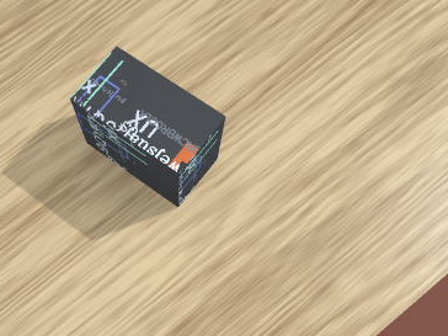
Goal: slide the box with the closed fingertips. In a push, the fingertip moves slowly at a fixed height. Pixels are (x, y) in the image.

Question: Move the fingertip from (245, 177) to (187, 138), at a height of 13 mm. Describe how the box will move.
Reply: It slides, and turns counterclockwise by about 10° (seen from above).
